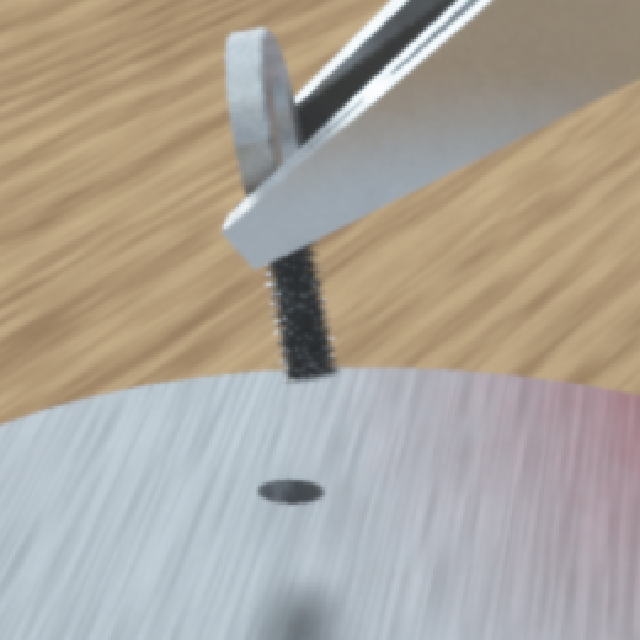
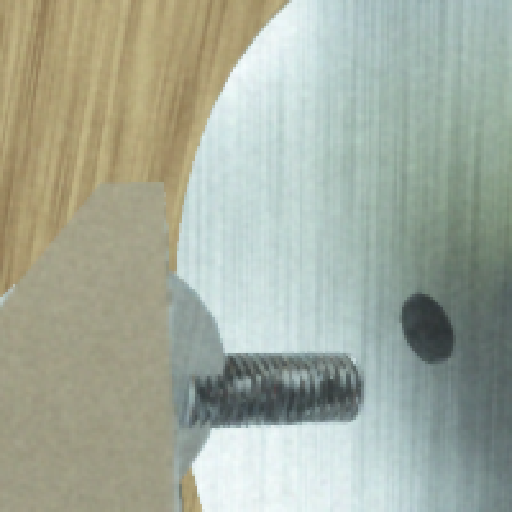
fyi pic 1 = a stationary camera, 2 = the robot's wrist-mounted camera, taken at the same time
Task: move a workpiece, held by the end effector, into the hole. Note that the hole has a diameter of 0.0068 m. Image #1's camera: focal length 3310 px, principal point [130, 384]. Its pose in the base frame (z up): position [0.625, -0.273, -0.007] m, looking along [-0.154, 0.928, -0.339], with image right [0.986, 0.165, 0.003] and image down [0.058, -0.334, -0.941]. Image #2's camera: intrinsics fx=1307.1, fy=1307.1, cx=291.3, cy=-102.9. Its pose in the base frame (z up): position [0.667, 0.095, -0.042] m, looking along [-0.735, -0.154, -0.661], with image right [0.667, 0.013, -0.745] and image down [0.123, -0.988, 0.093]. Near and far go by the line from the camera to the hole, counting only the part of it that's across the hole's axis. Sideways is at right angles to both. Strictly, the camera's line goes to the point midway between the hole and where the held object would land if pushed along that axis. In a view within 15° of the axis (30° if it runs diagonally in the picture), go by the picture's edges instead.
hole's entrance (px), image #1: [291, 491]
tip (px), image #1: [311, 379]
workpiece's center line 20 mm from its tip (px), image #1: [276, 180]
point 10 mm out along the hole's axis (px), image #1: [293, 398]
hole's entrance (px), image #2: [426, 329]
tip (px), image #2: [347, 387]
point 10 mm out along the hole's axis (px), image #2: [351, 363]
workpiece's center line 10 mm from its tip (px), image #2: [248, 389]
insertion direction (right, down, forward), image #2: [0.74, -0.09, 0.66]
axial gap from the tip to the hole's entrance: 0.0124 m
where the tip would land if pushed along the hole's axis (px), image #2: [441, 342]
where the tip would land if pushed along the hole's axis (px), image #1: [309, 495]
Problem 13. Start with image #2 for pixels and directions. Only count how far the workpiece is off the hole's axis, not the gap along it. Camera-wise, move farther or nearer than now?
Farther
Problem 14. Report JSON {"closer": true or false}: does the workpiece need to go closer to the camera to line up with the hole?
{"closer": false}
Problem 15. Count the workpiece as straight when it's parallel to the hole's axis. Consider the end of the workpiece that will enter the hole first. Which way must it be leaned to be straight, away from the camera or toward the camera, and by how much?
Away from the camera, 2°
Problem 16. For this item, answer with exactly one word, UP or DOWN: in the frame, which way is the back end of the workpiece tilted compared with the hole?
UP
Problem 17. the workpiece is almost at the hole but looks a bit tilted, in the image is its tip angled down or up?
its tip is angled down.
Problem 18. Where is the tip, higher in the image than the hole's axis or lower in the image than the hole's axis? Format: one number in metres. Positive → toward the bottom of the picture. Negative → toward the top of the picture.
0.0017
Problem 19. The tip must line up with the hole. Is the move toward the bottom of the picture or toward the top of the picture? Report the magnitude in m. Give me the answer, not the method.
0.0017 m up
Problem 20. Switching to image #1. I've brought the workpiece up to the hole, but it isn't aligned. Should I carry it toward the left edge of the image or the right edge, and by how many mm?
The left edge, 1.8 mm
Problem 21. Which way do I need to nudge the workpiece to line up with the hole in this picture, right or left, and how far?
Left, 1.8 mm
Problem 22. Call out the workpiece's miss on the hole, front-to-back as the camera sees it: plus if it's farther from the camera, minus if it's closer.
-0.8 mm
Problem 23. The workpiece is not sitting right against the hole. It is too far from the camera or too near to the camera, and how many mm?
Too near to the camera, by 0.8 mm.
